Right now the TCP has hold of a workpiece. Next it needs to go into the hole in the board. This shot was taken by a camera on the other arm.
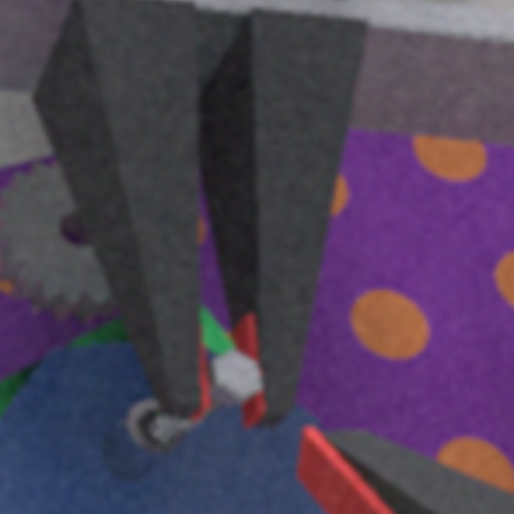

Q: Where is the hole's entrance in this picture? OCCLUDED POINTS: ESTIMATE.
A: (156, 426)

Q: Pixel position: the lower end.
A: (163, 430)

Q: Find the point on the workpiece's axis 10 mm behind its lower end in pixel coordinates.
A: (200, 402)

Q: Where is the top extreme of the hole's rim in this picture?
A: (153, 408)

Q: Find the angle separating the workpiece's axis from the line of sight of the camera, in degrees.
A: 37°

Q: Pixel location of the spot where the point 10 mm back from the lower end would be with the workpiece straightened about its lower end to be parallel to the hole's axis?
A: (190, 403)

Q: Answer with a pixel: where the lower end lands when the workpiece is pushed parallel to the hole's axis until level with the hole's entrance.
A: (157, 436)

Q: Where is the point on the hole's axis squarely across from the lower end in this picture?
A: (162, 419)

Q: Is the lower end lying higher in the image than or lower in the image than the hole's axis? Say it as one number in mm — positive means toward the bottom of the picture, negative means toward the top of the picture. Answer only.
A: 2

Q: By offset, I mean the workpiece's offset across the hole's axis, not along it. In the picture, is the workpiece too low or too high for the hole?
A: It's too low in the picture.

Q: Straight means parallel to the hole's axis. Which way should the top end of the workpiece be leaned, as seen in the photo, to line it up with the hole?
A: Left

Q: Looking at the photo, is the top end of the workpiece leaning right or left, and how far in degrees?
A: Right, 9°

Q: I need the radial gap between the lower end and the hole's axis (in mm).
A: 2 mm
